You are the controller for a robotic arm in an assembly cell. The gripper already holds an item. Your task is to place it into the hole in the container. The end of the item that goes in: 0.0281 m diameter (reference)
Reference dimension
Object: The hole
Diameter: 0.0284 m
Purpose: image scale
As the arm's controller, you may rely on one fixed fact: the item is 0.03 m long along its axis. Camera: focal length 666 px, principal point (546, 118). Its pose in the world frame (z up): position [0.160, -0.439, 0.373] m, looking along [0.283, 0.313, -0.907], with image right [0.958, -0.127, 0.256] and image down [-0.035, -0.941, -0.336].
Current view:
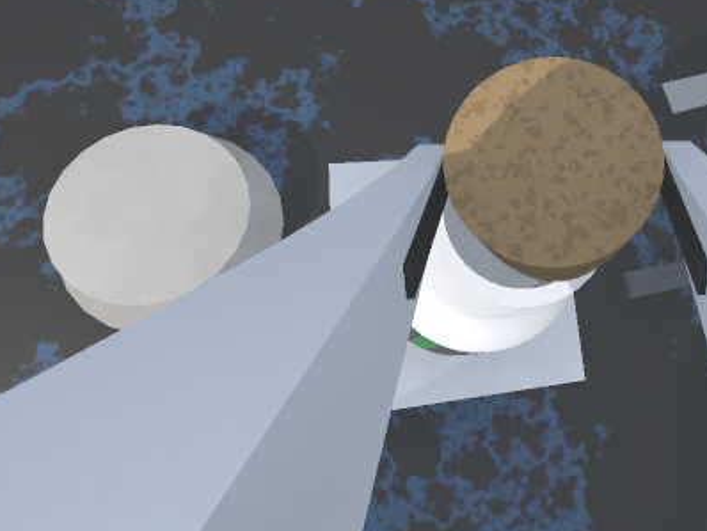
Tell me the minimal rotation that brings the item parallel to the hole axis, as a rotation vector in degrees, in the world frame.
[3, 15, 0]

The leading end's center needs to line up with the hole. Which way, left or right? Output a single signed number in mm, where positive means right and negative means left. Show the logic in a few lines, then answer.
Leading end at (554, 208), hole at (521, 208)
Gap along the axis ≈ 3.6 mm
Pushed straight in, it lands at (549, 213)
Its miss has a component of 27.2 px right
Scale that way ≈ 5.38 px/mm
Offset = 27.2 / 5.38 = 5.1 mm
Answer: -5.1

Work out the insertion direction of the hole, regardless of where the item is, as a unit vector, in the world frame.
[0.00, 0.00, -1.00]

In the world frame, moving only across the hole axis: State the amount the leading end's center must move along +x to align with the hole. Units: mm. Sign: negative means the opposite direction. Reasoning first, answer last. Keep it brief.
Move right ≈ -5.1 mm, along [0.99, -0.13, 0.00]
Move down in the image ≈ -0.6 mm, along [-0.13, -0.99, 0.00]
x: -5.1 × 0.99 + -0.6 × -0.13 = -5.0 mm
Answer: -5.0

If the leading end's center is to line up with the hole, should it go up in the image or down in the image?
up

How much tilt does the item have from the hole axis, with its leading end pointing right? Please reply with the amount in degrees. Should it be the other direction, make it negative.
+16

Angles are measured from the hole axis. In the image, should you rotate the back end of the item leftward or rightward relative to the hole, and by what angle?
Rightward, 16°

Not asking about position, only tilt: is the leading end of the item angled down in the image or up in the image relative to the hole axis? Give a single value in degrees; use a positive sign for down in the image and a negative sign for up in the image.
+1

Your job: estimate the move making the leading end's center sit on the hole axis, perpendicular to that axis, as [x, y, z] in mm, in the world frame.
[-4.9, 1.3, 0.0]

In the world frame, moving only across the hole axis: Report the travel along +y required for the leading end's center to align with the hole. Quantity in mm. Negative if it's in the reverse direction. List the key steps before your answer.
Move right ≈ -5.1 mm, along [0.99, -0.13, 0.00]
Move down in the image ≈ -0.6 mm, along [-0.13, -0.99, 0.00]
y: -5.1 × -0.13 + -0.6 × -0.99 = 1.3 mm
Answer: +1.3
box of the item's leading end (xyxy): [483, 141, 625, 281]
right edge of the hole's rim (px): (596, 212)
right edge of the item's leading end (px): (625, 208)
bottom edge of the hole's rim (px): (520, 288)
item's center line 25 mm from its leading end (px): (553, 166)
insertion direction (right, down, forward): [-0.26, 0.34, 0.91]
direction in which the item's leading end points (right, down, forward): [0.01, 0.36, 0.93]
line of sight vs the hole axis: 18°
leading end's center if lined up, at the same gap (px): (526, 203)
